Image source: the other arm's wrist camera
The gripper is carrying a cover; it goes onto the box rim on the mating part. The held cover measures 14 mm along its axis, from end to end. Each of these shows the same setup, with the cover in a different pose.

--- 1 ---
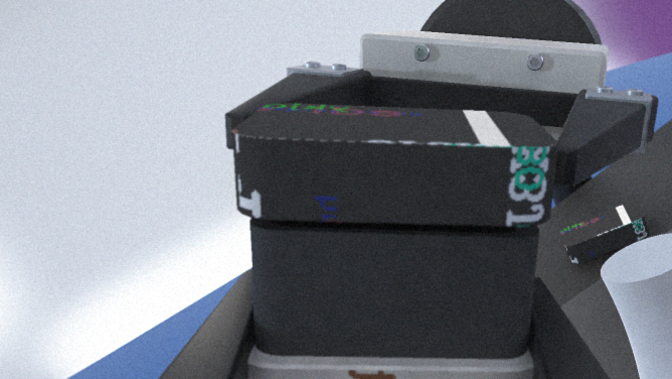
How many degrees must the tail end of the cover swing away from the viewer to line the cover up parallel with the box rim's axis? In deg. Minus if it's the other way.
0
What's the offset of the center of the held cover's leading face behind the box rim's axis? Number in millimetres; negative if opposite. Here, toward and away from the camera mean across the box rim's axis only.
0
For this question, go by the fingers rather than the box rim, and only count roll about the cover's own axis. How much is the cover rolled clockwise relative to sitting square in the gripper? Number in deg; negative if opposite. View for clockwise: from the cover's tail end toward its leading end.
-16
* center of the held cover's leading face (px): [397, 193]
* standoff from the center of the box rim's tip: 2 mm

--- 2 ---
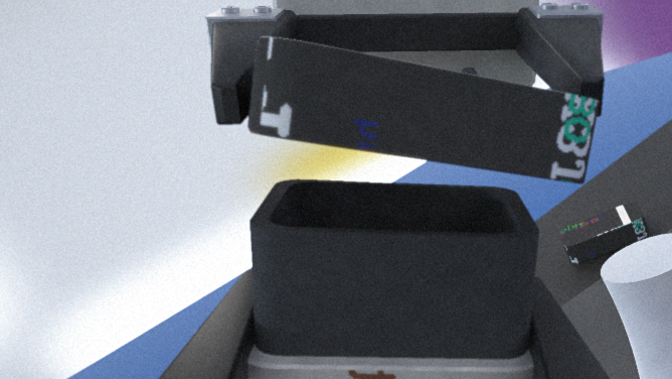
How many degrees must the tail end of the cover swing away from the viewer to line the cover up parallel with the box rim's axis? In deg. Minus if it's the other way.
-10
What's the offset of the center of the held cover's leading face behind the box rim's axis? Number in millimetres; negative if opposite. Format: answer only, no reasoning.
-10
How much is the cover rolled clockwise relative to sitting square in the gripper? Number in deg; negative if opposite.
-13
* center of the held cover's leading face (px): [409, 154]
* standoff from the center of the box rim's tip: 12 mm

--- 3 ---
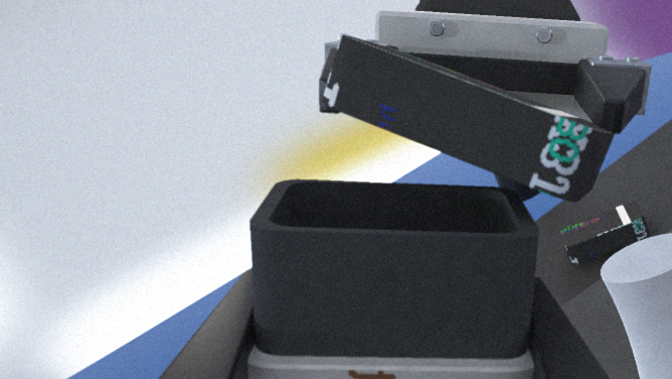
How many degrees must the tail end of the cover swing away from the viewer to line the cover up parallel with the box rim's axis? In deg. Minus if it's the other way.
-3
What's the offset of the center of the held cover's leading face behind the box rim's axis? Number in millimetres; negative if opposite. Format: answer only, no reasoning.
+16
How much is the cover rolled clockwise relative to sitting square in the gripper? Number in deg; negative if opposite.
+12
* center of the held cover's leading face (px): [464, 148]
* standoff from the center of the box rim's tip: 9 mm

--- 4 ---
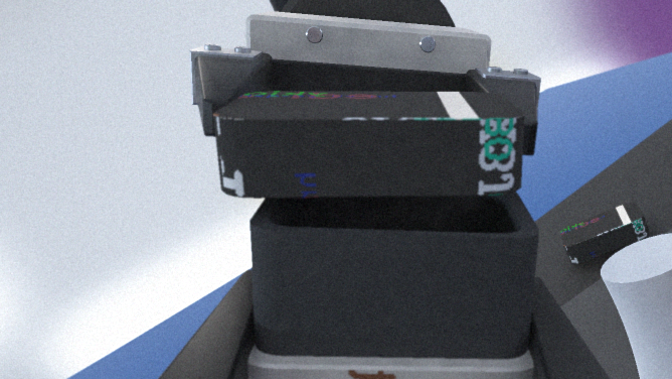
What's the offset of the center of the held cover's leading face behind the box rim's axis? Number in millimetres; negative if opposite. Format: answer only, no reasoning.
+8
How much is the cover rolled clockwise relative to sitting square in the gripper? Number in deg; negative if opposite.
+2
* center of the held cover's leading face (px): [375, 172]
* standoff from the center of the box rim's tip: 5 mm

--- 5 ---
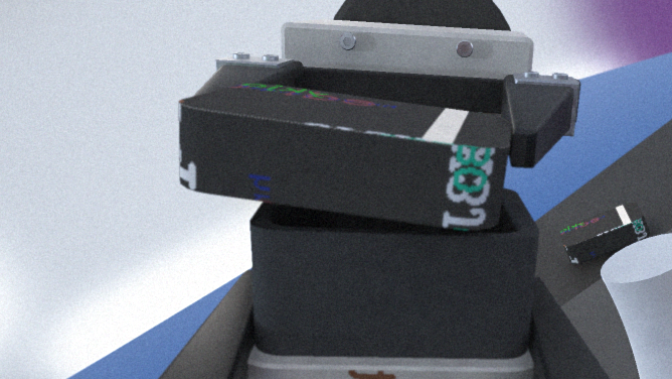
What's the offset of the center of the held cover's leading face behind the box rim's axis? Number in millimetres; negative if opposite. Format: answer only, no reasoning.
-2
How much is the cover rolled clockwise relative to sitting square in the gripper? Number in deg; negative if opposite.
+3
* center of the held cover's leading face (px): [356, 184]
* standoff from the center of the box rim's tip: 5 mm

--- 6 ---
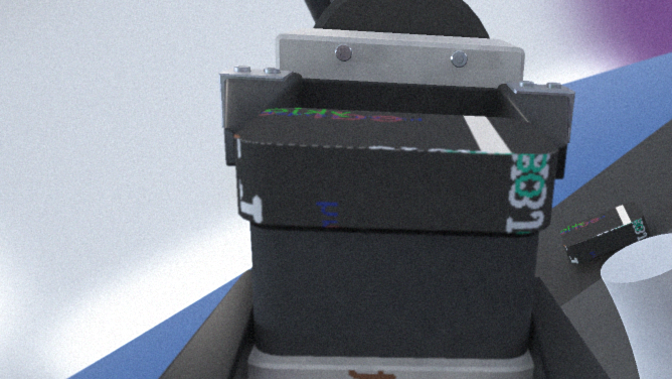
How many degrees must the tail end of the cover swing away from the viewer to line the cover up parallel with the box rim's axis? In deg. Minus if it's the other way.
0
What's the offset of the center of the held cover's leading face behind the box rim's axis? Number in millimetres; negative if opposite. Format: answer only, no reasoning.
0
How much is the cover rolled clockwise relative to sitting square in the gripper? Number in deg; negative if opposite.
0
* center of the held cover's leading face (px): [398, 198]
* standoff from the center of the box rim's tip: 1 mm

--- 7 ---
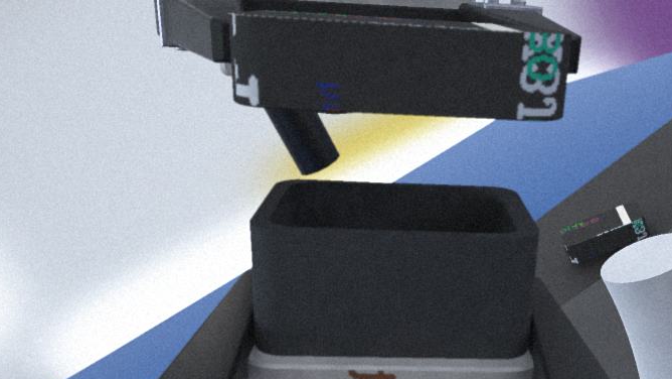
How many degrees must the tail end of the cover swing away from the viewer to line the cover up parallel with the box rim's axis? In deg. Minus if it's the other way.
0
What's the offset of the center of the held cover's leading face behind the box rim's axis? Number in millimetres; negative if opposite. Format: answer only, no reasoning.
0
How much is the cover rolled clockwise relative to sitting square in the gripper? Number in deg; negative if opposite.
+11
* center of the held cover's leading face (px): [401, 98]
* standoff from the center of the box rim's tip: 21 mm

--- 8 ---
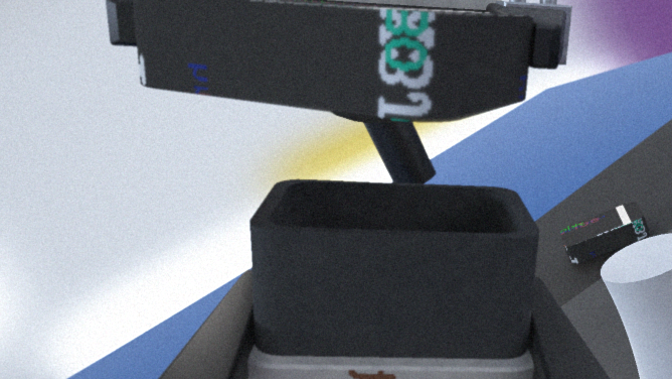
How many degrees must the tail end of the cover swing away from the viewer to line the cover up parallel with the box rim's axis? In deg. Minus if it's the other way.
0
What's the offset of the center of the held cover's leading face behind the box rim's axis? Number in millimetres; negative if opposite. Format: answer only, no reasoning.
-13
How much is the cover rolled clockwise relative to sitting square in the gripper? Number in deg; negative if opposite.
+28
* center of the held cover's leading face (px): [341, 91]
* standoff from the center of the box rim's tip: 23 mm
